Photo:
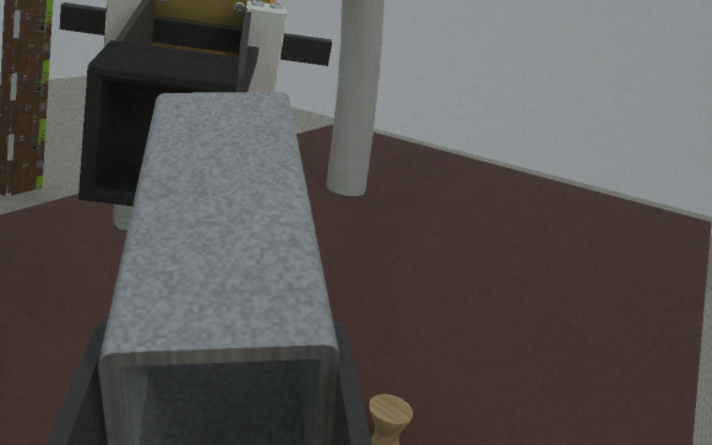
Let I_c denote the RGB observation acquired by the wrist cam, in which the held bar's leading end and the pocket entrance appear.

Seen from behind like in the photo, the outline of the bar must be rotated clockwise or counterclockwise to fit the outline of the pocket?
clockwise

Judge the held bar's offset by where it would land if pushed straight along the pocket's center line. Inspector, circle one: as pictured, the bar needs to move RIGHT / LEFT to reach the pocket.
Left

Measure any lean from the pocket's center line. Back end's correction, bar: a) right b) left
b

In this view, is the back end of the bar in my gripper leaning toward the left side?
No

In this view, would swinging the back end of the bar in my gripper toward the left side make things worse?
No

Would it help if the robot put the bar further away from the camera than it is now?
Yes

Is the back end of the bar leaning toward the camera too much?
No
